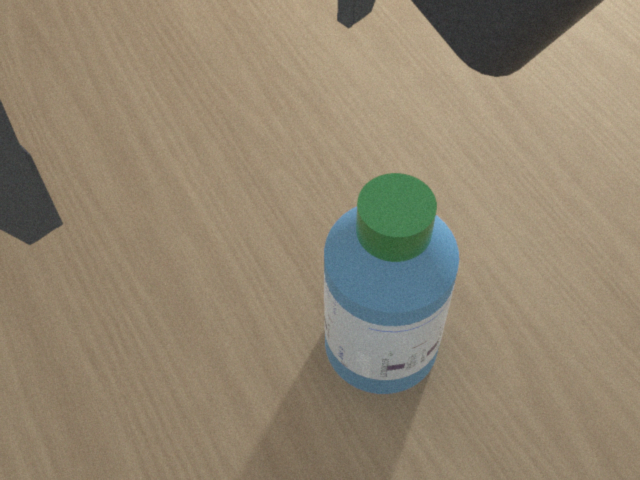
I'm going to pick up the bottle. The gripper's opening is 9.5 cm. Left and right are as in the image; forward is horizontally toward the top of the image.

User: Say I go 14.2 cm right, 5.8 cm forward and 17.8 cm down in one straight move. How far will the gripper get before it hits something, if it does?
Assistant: About 13.8 cm
